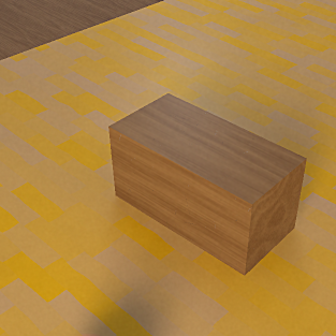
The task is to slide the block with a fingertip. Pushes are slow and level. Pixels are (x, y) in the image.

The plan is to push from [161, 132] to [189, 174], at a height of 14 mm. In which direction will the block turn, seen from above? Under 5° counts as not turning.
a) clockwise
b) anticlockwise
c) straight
c
